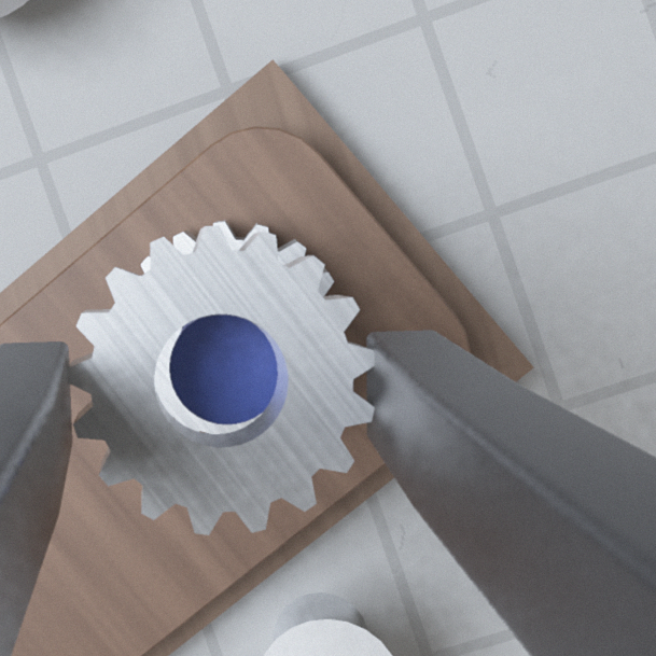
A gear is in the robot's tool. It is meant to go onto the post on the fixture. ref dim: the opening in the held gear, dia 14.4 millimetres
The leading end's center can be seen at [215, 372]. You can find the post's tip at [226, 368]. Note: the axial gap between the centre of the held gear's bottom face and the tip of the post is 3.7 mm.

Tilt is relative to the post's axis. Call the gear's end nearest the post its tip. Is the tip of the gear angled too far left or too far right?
Too far left

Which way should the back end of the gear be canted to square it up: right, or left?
It should be canted left.
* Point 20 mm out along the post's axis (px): [221, 397]
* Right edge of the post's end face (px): [283, 369]
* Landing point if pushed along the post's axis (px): [216, 367]

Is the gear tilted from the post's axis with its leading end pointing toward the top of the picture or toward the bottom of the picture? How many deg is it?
4° down
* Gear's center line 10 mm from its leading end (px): [221, 380]

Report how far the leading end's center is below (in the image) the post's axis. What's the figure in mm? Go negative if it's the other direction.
-0.1

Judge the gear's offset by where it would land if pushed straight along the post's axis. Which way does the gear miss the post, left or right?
left

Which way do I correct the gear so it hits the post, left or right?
right
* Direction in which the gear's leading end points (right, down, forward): [0.02, 0.00, 1.00]
